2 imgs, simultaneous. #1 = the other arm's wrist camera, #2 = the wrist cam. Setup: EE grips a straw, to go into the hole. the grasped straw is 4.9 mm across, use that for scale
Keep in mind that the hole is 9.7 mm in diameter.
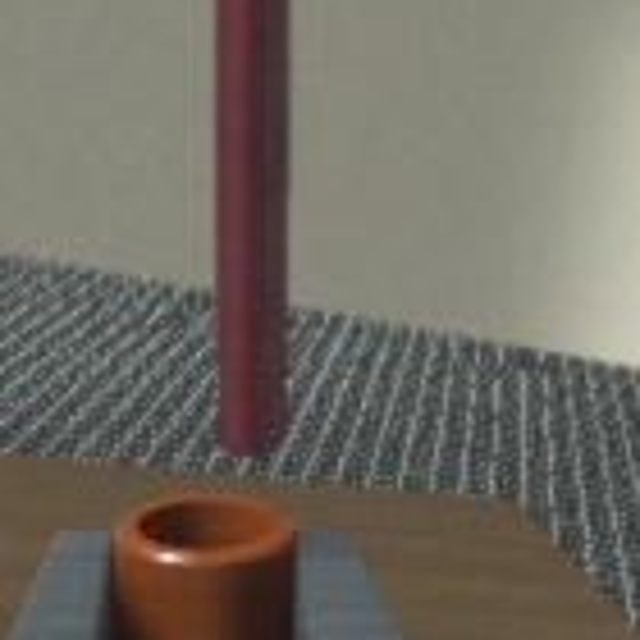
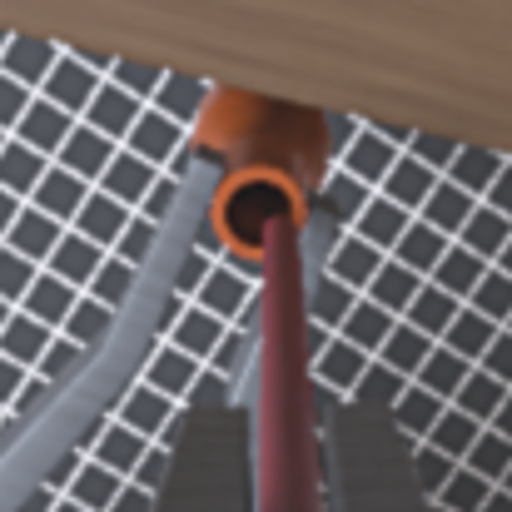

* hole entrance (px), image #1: [204, 524]
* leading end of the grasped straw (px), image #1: [251, 443]
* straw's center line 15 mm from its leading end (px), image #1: [252, 229]
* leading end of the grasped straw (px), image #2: [281, 233]
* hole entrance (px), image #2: [259, 214]
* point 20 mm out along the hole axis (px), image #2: [258, 244]
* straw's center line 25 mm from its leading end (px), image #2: [282, 274]
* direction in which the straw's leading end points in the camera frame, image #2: [0.03, -0.21, 0.98]
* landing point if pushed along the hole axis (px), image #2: [281, 224]
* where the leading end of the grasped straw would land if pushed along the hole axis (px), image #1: [250, 525]

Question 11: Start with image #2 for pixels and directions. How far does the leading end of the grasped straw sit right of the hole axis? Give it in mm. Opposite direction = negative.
+2.9

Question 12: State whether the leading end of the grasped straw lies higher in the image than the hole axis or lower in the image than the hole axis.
lower

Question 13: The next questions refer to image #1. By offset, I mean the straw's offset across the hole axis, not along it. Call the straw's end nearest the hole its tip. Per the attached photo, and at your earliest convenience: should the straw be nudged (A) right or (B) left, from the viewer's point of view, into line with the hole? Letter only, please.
B

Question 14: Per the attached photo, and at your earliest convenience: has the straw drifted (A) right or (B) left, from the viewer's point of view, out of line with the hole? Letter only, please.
A
